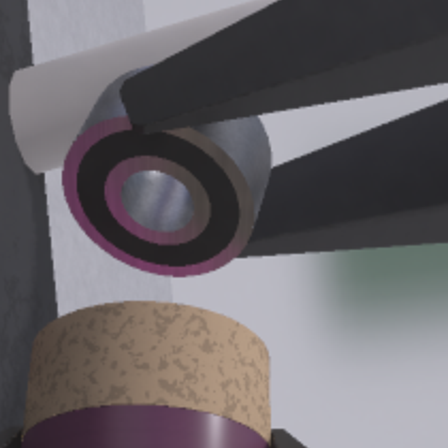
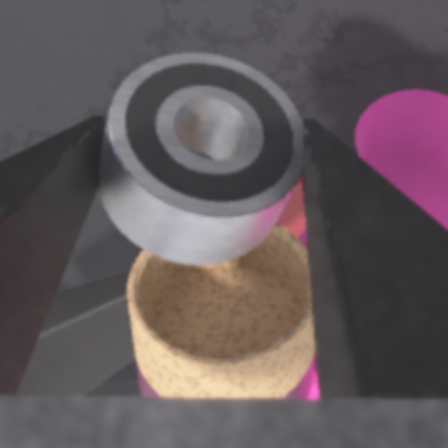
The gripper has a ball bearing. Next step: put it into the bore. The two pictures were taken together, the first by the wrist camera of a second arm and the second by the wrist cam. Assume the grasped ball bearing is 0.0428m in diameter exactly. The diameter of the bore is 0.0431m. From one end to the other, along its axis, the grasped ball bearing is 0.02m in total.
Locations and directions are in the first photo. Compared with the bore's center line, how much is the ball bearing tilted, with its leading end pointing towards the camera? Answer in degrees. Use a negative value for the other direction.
14
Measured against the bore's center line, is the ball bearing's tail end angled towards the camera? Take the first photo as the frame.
no
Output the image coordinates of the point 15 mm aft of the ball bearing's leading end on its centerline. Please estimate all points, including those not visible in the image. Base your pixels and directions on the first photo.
(175, 161)
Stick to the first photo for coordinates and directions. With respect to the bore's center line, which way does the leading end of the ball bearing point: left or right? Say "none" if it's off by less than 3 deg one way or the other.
left
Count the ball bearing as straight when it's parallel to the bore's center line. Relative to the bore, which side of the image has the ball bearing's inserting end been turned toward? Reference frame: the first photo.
Left
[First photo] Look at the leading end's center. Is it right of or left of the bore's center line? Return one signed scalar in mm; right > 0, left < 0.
-0.5
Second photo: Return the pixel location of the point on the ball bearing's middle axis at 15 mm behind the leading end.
(206, 140)
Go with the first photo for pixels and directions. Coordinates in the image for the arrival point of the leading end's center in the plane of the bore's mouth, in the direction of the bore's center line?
(150, 344)
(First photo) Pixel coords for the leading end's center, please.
(157, 202)
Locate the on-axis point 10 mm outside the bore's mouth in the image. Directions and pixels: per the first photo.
(153, 316)
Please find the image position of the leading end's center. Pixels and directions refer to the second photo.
(192, 178)
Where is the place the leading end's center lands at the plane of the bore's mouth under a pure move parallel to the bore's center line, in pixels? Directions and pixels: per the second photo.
(198, 280)
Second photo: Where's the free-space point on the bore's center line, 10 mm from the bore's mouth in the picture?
(223, 252)
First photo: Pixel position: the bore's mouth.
(151, 359)
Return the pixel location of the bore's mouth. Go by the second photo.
(224, 280)
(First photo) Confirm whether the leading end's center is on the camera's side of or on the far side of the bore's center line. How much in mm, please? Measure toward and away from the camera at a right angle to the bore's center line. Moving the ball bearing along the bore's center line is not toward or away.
camera's side, 6.5 mm
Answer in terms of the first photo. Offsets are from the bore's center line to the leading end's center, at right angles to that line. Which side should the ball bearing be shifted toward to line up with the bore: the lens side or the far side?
the far side
